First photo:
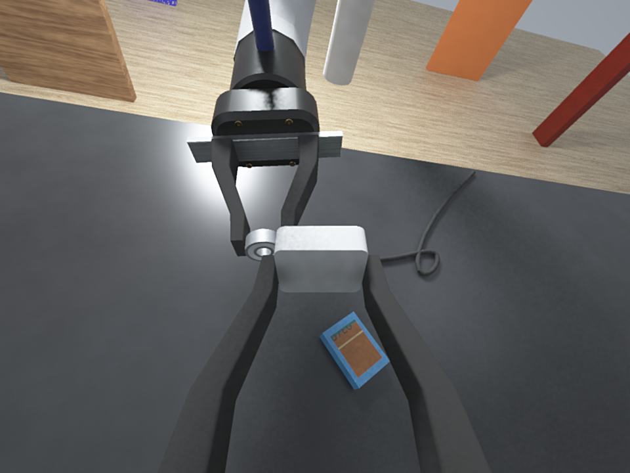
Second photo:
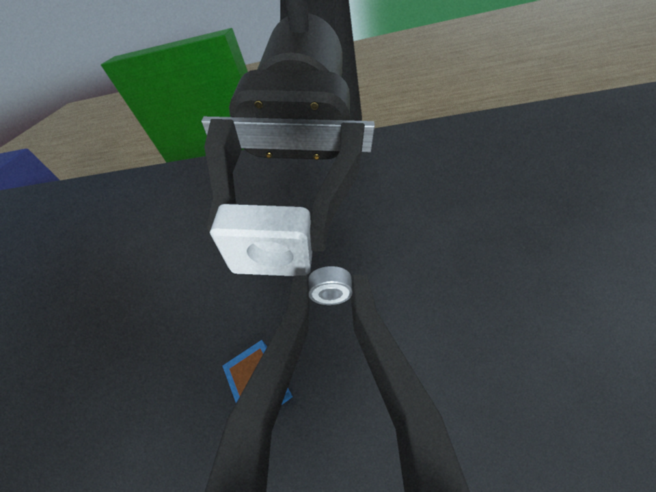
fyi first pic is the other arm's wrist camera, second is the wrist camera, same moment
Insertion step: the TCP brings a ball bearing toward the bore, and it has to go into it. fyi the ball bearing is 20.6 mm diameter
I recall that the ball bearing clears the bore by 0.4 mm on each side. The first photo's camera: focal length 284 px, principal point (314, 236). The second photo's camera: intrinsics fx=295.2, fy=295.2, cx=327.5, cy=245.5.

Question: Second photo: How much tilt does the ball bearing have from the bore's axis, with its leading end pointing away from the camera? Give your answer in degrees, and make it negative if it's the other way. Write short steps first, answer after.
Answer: Leading end at (329, 279)
10 mm back along its center line: (330, 297)
If it were straight, that would be at (328, 298)
The difference has a component of 0.9 px toward the camera
At about 0.96 px/mm, that's 0.9 / 0.96 = 0.9 mm
Its tail end leans asin(0.9 / 10) = 5° that way, so its leading end points away from the camera
=> 5
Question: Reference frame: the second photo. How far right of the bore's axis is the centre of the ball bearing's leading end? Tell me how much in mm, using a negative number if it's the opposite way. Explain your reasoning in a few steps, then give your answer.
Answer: Leading end at (329, 279), bore at (270, 255)
Gap along the axis ≈ 4.4 mm
Pushed straight in, it lands at (330, 271)
Its miss has a component of 61.4 px right
Scale that way ≈ 2.12 px/mm
Offset = 61.4 / 2.12 = 29.0 mm
=> 29.0
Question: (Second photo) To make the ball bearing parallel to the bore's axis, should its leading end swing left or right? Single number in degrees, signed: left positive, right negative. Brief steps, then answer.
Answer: Leading end at (329, 279)
10 mm back along its center line: (330, 297)
If it were straight, that would be at (328, 298)
The difference has a component of 1.8 px right
At about 2.16 px/mm, that's 1.8 / 2.16 = 0.8 mm
Its tail end leans asin(0.8 / 10) = 5° that way, so its leading end points left
=> -5
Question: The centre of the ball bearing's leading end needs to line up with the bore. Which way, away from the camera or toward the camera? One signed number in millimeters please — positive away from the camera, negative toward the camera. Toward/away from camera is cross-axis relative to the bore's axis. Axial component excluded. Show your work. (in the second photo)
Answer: The second photo: leading end at (329, 279), bore at (270, 255)
The first photo: leading end at (263, 252), bore at (313, 244)
Let g be the gap along the axis, d the offset away from the second photo's camera, and s the offset to the right in the second photo
s ≈ 29.0 mm
In the second photo it looks 6.3 mm out along the axis: 0.85 g + 0.52 d - 0.07 s = 6.3
In the first photo it looks -4.5 mm out along the axis: 0.77 g - 0.63 d - 0.09 s = -4.5
Solving: g = 4.6 mm, d = 8.6 mm
=> -8.6
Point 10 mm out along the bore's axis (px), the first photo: (313, 229)
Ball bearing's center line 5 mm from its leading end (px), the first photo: (264, 244)
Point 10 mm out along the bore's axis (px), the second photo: (266, 274)
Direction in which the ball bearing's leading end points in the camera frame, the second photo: [-0.05, -0.77, 0.64]
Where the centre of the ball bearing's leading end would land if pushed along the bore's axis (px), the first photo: (262, 258)
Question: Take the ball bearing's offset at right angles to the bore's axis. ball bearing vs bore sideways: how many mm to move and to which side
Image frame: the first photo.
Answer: 25.9 mm, right
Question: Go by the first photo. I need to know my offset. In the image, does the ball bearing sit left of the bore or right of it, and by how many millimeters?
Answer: Left of it, 25.9 mm
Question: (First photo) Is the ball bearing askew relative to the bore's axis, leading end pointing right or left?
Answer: Right
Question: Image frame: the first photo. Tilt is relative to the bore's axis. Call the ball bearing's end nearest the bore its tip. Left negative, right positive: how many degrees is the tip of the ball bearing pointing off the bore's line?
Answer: 6°
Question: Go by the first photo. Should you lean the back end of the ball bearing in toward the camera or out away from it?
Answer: away
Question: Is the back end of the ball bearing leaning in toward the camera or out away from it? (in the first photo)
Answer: toward
